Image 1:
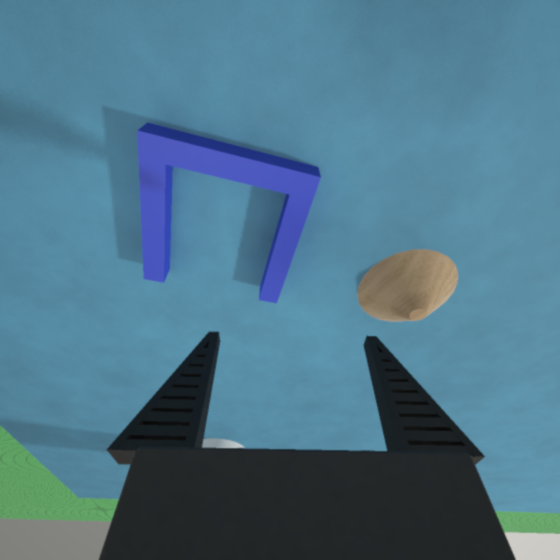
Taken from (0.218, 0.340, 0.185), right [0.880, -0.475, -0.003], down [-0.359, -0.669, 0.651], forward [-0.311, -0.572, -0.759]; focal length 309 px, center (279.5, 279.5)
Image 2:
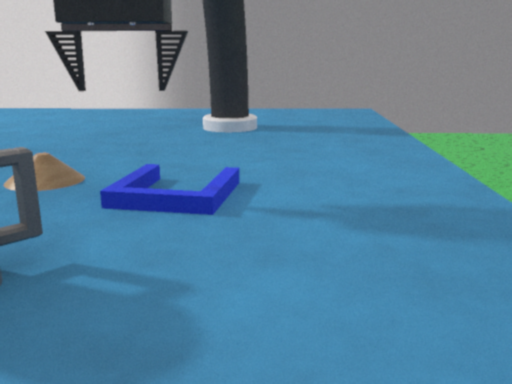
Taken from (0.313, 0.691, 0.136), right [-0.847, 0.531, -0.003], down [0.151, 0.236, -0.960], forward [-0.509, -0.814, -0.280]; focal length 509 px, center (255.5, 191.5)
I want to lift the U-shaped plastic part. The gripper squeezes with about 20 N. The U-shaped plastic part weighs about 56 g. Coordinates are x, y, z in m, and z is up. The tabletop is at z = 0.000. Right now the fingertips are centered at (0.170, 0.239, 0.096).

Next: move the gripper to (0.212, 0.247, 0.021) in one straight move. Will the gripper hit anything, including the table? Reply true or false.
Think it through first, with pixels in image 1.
Path of the gripper's tip: (292, 338) to (347, 206)
Height above the table: 0.096 m to 0.021 m
Nothing is in the way.
Answer: false

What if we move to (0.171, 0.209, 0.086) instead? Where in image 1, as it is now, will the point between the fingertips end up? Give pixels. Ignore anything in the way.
(319, 354)

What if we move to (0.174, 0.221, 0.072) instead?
(312, 319)

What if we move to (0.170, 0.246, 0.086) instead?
(285, 313)

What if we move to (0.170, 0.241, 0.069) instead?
(289, 295)

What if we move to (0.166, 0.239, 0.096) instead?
(284, 341)

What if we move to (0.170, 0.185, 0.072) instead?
(331, 356)

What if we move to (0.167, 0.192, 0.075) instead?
(321, 356)
